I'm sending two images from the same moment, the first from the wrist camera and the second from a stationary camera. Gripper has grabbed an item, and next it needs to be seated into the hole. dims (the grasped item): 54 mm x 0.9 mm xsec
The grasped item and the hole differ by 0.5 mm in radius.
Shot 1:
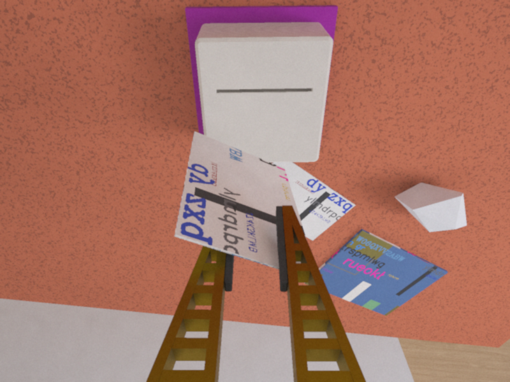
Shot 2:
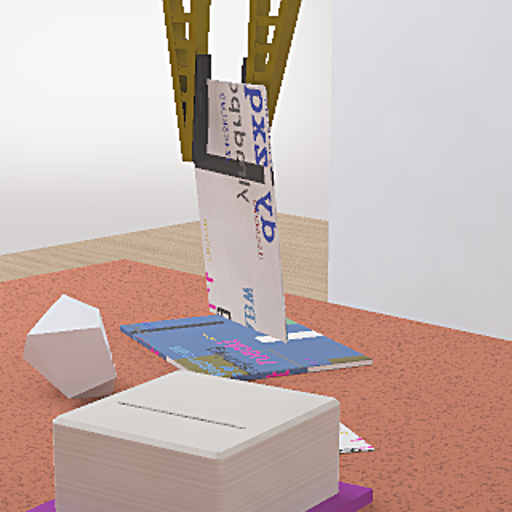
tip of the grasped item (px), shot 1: [241, 151]
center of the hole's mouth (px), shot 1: [264, 90]
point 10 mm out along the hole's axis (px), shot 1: [265, 97]
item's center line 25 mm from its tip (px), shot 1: [243, 173]
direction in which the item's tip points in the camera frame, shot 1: [-0.07, -0.53, 0.85]
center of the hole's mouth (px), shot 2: [179, 414]
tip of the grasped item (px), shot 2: [247, 326]
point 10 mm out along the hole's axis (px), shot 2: [179, 387]
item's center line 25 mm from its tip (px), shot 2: [240, 257]
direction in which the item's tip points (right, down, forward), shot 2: [0.13, 0.94, 0.32]
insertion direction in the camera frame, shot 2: [0.03, 0.96, 0.28]
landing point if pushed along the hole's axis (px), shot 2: [247, 405]
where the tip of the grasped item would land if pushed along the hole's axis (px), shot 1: [241, 126]
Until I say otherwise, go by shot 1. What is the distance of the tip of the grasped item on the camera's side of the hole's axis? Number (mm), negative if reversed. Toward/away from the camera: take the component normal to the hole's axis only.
-21.8
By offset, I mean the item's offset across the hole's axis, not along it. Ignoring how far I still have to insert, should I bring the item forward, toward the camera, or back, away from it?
I should bring it forward.
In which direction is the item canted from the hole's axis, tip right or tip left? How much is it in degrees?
3° left
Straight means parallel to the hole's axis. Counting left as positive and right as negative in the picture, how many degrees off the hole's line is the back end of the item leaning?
-3°
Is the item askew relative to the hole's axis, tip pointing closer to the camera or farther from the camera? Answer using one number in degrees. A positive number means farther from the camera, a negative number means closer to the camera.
5
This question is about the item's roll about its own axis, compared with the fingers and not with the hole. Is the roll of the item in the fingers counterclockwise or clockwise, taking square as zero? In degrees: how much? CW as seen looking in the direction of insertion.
26° clockwise
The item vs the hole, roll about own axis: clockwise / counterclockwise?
clockwise
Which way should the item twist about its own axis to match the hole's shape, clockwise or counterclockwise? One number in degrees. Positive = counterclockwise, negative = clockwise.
27
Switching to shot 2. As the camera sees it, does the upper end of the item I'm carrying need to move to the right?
Yes
